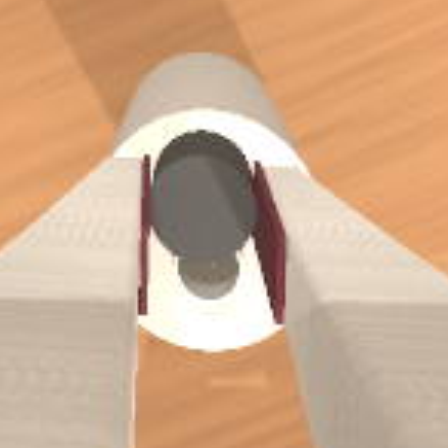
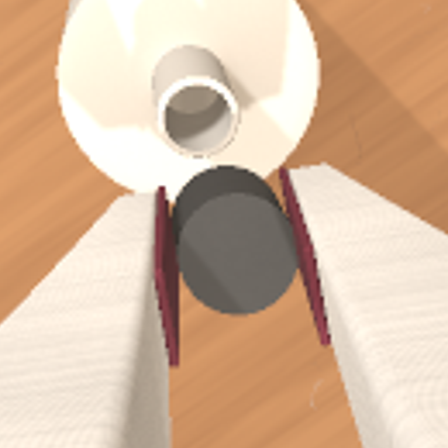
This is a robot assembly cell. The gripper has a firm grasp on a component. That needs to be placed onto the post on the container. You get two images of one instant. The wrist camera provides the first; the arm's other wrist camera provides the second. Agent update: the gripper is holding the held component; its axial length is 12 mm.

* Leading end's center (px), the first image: (202, 179)
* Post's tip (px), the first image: (208, 268)
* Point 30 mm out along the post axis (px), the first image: (212, 355)
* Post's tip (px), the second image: (197, 118)
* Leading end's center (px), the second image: (226, 220)
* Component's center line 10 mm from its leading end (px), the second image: (235, 247)
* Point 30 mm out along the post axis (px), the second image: (219, 210)
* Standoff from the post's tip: 0.2 cm
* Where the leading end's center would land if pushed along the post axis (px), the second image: (224, 212)
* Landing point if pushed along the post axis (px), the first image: (202, 175)
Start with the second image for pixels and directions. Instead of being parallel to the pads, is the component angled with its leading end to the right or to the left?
Left
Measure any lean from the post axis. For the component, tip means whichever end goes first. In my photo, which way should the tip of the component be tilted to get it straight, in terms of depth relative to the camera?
Toward the camera
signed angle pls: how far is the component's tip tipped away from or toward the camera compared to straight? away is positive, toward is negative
+5°
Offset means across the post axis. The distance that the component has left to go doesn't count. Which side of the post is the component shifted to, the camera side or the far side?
The far side, 14 mm.
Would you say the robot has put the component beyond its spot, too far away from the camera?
Yes
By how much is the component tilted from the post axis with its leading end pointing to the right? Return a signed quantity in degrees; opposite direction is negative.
-2
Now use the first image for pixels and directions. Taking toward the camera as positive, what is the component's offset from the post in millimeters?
14 mm
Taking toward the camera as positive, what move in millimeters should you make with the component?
-14 mm
